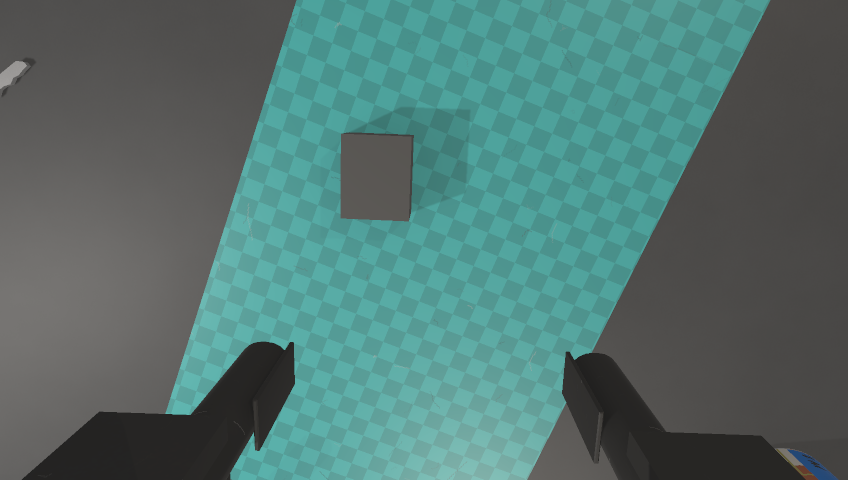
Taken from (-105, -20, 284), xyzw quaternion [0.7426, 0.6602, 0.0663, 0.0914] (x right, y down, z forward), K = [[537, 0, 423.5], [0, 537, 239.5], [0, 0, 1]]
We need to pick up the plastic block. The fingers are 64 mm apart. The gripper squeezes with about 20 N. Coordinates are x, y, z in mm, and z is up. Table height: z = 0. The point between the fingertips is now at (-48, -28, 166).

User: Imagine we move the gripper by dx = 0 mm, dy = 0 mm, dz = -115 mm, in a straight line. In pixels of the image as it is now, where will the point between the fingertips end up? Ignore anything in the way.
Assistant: (432, 250)

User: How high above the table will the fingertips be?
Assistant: 51 mm

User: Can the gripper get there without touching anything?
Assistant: Yes

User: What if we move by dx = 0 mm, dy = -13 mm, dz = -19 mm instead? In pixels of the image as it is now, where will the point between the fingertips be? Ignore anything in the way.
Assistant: (380, 340)

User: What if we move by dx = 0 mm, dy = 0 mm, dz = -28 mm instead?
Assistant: (429, 323)

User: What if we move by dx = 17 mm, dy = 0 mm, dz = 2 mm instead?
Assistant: (436, 435)

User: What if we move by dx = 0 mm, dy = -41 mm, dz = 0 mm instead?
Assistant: (261, 384)
